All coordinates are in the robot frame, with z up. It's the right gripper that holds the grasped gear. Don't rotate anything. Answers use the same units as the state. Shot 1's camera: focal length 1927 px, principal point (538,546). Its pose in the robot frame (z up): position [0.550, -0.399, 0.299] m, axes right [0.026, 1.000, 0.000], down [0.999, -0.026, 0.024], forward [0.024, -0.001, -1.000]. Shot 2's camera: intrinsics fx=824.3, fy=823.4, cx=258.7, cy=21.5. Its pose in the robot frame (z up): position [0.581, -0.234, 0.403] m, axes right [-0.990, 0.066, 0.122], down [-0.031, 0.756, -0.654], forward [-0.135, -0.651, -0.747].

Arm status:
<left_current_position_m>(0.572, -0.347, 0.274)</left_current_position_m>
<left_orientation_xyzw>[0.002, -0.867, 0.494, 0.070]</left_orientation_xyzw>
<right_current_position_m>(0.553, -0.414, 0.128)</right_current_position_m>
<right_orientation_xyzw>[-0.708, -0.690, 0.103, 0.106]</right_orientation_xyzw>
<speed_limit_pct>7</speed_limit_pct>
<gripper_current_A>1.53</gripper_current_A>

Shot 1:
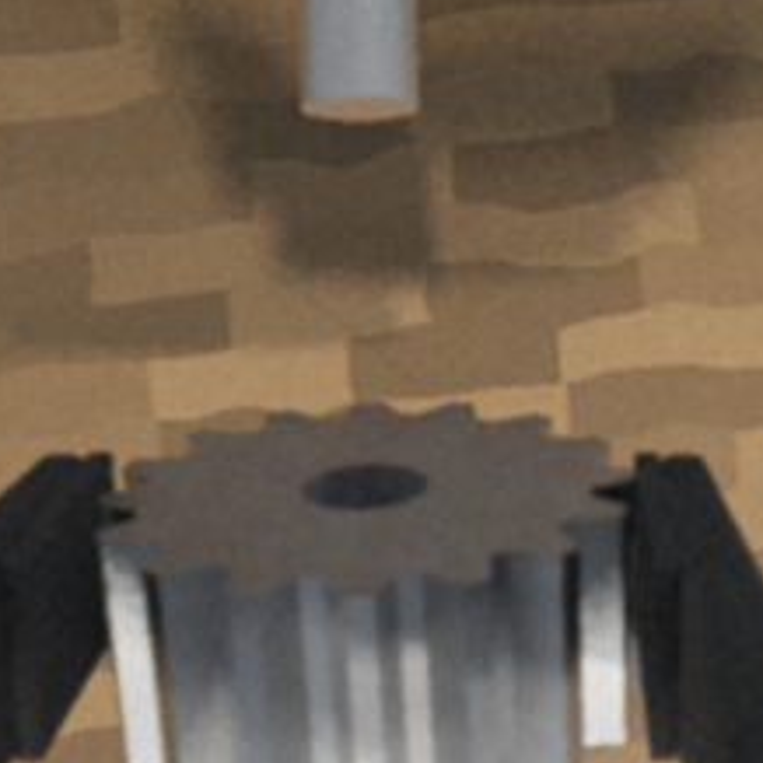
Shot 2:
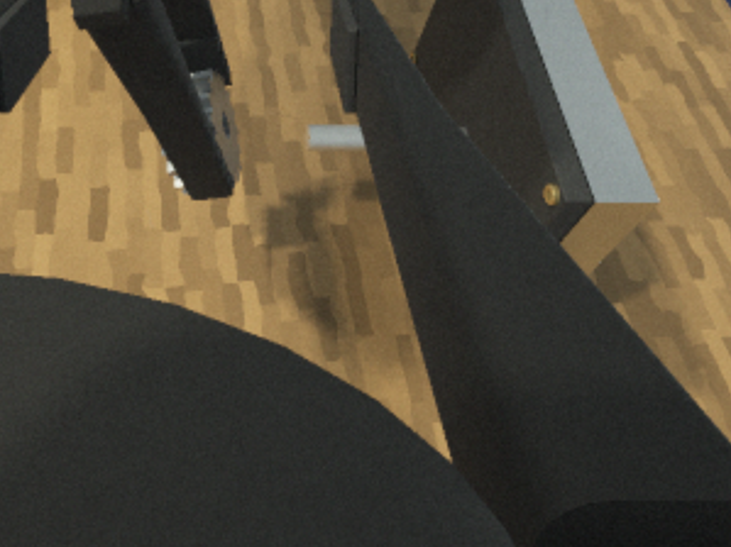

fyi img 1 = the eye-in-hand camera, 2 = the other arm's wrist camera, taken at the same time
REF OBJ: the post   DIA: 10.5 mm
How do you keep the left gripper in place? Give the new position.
(0.572, -0.347, 0.274)
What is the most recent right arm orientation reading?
[-0.708, -0.690, 0.103, 0.106]
